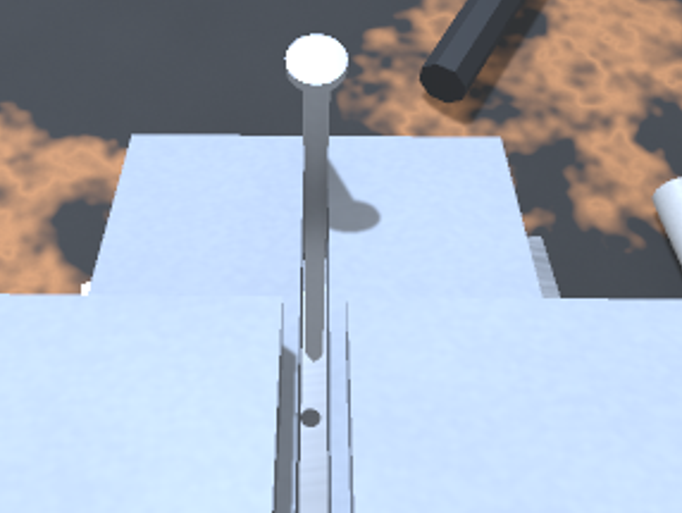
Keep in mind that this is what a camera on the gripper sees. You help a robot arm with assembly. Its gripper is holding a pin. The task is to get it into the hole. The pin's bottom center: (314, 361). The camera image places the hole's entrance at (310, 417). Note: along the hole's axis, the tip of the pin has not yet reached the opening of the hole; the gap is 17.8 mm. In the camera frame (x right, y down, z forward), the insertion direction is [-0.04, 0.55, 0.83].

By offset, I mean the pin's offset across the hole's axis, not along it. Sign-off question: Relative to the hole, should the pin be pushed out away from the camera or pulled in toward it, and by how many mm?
Out away from the camera, 0.7 mm
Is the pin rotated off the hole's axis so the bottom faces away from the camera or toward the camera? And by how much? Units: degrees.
Away, 5°
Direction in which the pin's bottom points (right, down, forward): [0.00, 0.49, 0.87]
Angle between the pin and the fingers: 64°
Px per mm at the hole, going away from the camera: 7.4
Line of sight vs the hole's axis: 23°
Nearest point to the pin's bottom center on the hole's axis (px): (317, 355)
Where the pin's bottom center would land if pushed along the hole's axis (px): (307, 422)
